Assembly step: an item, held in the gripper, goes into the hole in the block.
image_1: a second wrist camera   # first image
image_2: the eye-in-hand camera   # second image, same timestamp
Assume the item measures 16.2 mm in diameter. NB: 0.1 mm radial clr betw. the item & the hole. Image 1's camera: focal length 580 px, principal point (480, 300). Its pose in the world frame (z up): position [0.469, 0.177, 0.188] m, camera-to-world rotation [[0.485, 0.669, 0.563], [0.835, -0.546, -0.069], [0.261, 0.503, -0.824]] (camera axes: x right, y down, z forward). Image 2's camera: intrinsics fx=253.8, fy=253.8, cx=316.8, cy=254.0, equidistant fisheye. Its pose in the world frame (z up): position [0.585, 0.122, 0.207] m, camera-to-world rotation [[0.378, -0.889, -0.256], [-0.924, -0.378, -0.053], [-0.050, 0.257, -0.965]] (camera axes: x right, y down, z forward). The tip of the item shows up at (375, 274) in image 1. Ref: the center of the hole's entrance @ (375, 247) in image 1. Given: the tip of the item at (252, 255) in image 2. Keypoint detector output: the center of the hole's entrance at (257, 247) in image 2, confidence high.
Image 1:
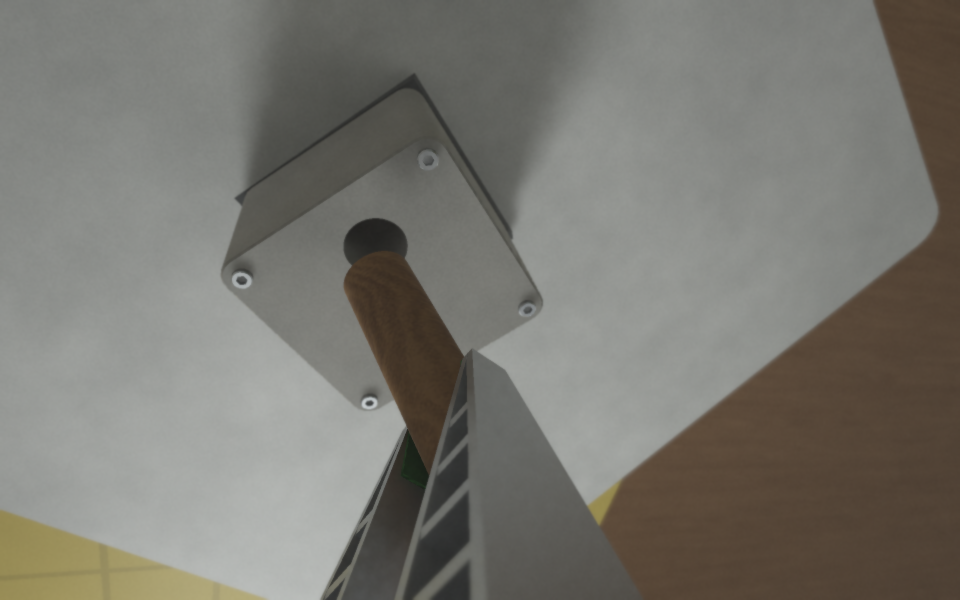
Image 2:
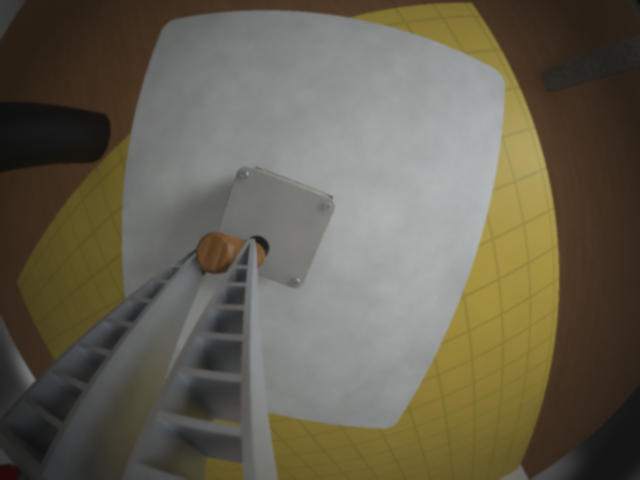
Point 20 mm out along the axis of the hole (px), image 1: (380, 287)
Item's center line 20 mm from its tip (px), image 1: (405, 331)
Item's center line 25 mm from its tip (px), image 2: (240, 255)
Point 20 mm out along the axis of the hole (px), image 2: (250, 256)
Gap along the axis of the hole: 14.9 mm
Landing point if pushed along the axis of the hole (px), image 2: (257, 249)
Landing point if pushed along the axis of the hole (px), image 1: (372, 245)

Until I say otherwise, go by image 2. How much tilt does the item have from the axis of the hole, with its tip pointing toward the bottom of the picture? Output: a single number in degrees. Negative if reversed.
+18

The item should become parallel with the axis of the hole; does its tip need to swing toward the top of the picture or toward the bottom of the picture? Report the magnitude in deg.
18° up

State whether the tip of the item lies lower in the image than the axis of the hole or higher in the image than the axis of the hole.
Lower

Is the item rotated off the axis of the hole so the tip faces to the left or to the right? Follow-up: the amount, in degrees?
1° right

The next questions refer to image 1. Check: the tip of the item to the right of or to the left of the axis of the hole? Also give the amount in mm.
0.9 mm left

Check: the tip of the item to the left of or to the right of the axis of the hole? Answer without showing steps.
Left
